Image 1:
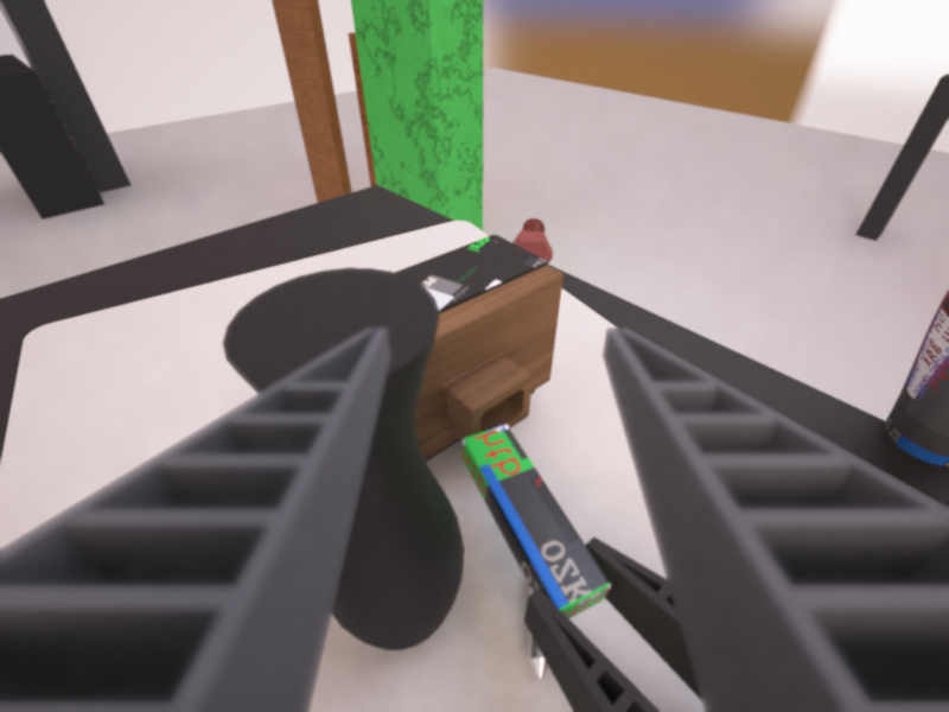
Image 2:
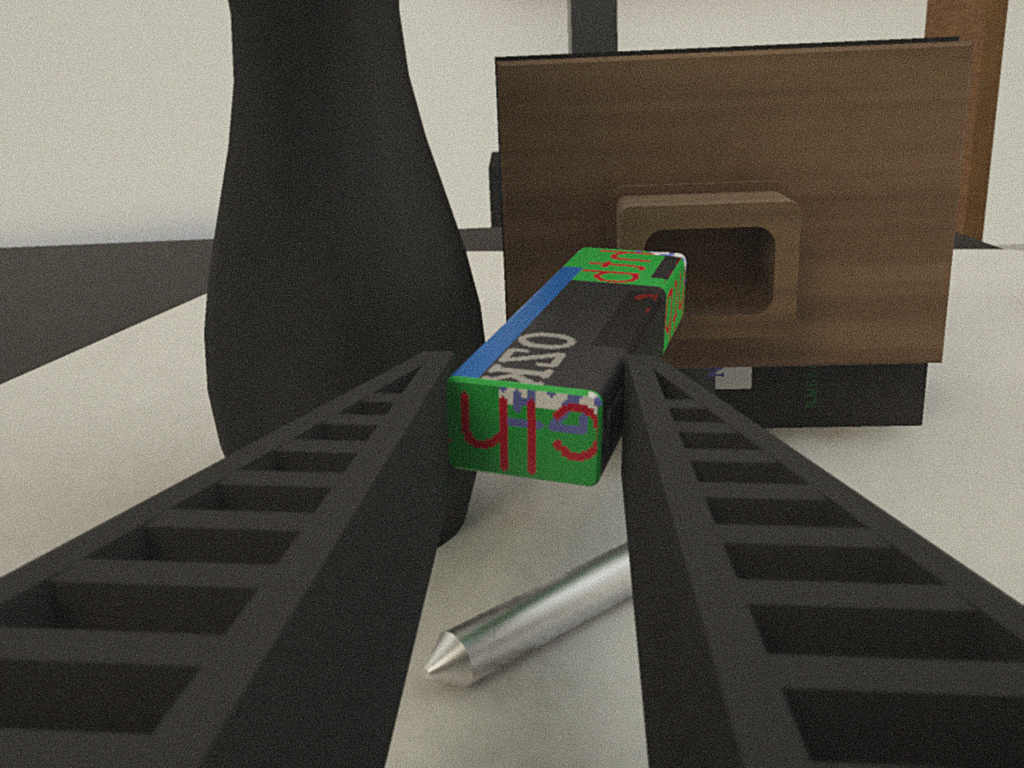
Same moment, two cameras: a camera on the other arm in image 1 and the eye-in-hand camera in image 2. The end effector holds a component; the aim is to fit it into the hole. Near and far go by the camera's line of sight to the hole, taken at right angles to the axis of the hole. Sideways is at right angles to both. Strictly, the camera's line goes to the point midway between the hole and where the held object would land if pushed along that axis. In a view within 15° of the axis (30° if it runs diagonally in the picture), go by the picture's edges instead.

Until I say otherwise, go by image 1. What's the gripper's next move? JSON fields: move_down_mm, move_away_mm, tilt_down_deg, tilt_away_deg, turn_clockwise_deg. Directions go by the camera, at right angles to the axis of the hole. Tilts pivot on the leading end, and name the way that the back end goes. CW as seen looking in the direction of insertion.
{"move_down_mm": -13.6, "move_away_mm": 7.7, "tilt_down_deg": -14, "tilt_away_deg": 5, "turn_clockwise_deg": -2}
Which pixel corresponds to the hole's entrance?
[502, 414]
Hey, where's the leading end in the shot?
[484, 440]
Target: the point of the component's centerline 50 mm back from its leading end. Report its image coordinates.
[546, 547]
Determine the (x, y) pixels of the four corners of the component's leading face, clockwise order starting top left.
[462, 438], [506, 423], [503, 442], [461, 457]
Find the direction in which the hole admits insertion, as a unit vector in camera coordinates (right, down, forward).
[-0.65, -0.49, 0.58]
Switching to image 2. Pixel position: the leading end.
[630, 282]
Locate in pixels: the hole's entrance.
[708, 272]
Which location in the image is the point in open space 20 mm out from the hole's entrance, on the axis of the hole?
[724, 295]
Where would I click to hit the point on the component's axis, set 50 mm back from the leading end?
[563, 374]
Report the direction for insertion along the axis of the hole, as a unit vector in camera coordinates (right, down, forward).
[0.06, -0.31, 0.95]
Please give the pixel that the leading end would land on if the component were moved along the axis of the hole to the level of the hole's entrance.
[629, 276]
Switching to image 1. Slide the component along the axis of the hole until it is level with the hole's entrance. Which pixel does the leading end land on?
[475, 432]
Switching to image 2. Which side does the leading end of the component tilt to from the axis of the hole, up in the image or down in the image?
up
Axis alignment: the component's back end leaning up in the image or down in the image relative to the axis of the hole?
down
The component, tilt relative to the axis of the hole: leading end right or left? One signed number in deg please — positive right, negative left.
14
